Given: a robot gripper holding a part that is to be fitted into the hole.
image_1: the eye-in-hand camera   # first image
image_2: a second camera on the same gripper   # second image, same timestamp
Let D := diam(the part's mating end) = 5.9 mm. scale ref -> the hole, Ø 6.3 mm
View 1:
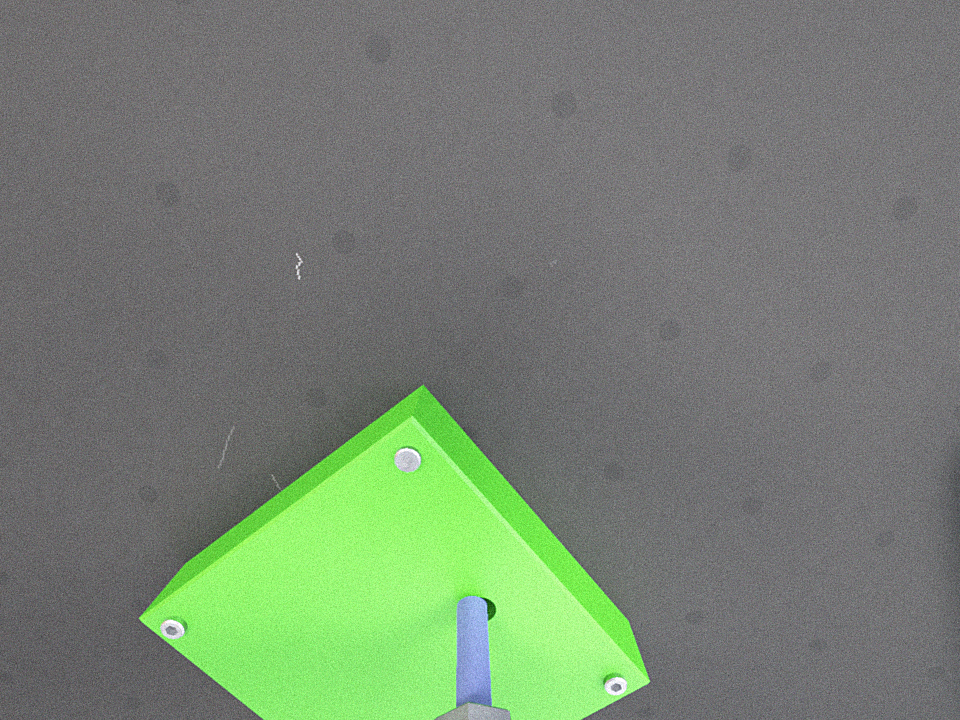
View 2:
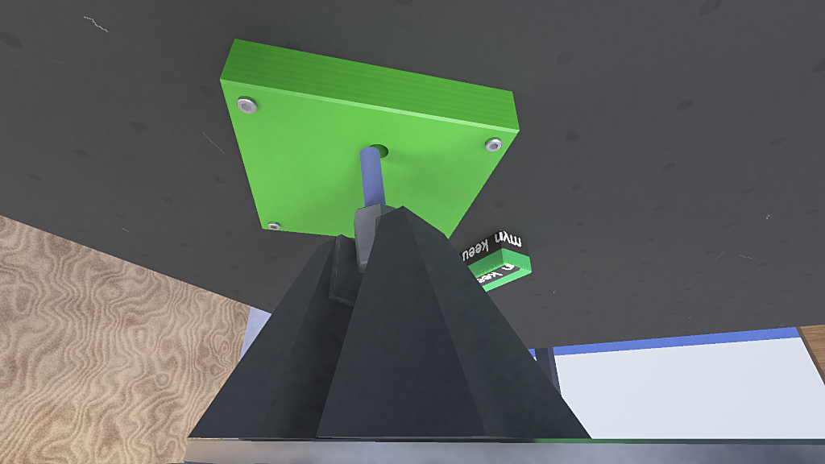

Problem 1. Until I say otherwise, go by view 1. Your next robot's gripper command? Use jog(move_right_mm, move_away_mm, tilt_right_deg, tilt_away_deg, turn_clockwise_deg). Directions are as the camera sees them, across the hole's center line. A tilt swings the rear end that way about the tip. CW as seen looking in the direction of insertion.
jog(1.8, 1.8, -3, -9, 0)

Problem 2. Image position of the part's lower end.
[471, 605]

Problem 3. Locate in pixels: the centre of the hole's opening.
[480, 609]

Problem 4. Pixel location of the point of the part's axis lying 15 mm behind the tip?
[473, 686]

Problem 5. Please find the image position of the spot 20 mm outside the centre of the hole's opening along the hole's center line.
[479, 712]

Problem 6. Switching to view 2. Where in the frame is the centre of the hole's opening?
[377, 151]

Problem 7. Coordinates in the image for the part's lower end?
[369, 152]

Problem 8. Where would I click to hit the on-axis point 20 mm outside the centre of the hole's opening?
[374, 208]

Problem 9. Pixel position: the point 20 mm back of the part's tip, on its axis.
[376, 212]

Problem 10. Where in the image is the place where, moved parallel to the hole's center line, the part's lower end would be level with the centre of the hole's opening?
[369, 150]

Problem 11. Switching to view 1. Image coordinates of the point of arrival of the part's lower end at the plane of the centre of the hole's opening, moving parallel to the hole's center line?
[471, 602]
